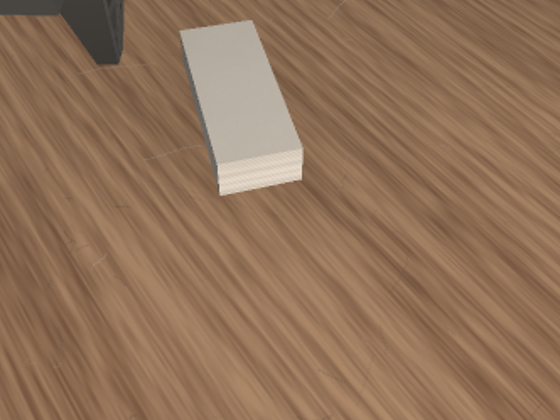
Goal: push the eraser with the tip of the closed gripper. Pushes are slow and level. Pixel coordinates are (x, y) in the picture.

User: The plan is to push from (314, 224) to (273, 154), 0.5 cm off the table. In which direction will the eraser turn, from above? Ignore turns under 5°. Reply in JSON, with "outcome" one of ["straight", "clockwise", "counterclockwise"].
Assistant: {"outcome": "straight"}

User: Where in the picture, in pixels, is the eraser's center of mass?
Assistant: (237, 101)

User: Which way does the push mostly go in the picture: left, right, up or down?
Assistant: up
